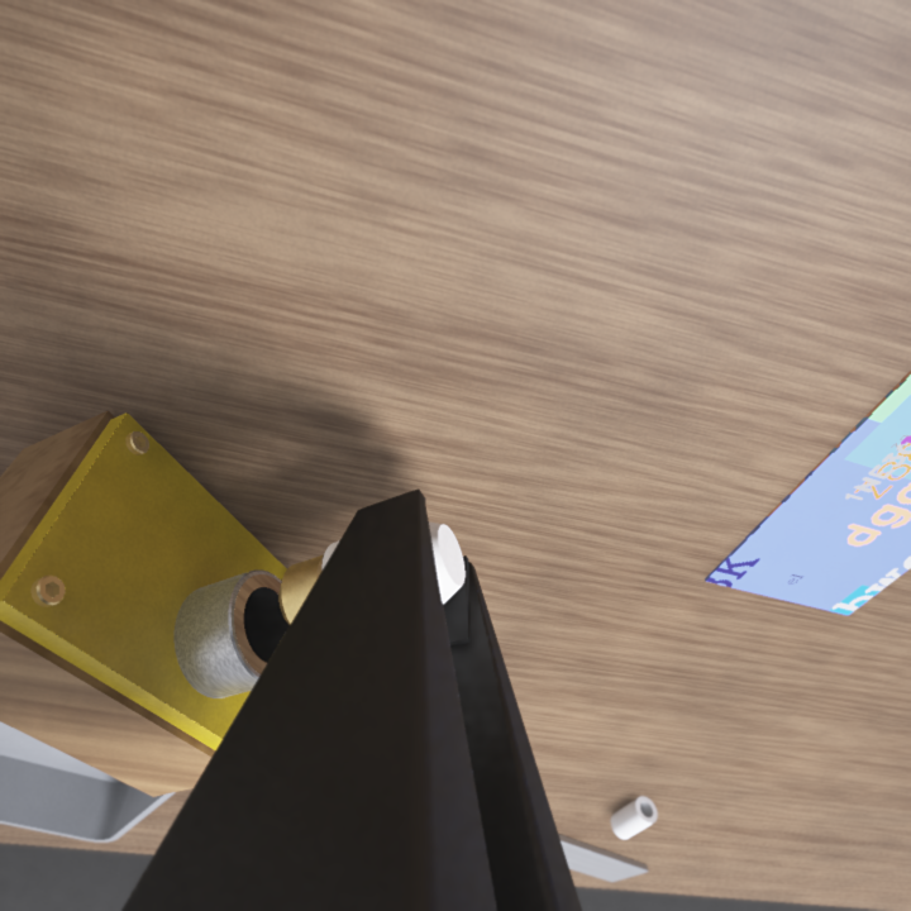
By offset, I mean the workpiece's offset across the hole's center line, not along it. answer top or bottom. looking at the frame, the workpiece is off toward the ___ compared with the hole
top
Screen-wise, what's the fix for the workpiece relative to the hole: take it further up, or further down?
Take it further down on the screen.
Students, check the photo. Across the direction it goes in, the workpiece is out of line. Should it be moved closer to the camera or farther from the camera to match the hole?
Closer
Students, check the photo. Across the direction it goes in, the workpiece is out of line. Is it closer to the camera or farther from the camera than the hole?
Farther
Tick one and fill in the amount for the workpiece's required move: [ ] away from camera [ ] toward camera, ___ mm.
Toward camera, 0.8 mm
